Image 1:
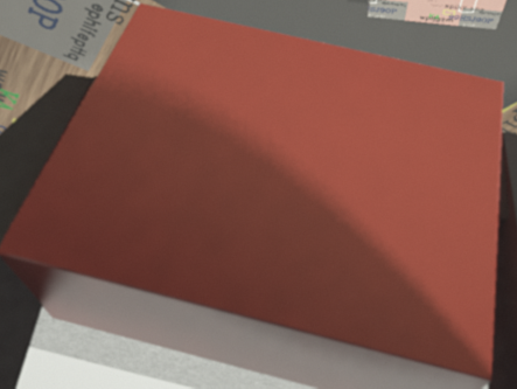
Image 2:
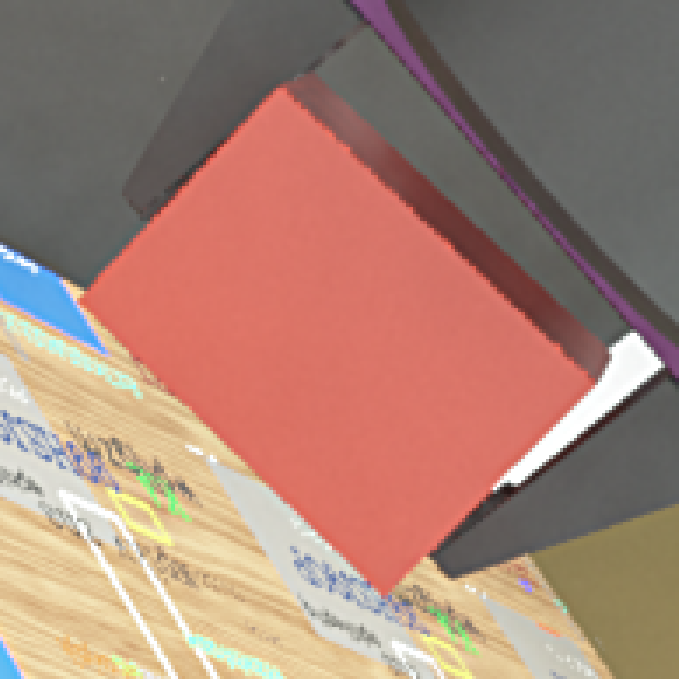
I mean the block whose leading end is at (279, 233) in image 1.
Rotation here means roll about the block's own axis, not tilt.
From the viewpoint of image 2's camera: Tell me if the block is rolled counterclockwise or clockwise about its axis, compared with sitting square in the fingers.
counterclockwise

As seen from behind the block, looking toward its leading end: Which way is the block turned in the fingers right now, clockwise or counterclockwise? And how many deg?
clockwise, 6°

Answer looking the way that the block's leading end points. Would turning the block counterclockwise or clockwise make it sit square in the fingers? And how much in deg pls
counterclockwise, 6°

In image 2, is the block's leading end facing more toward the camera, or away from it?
toward

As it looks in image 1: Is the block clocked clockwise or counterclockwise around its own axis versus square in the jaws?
clockwise
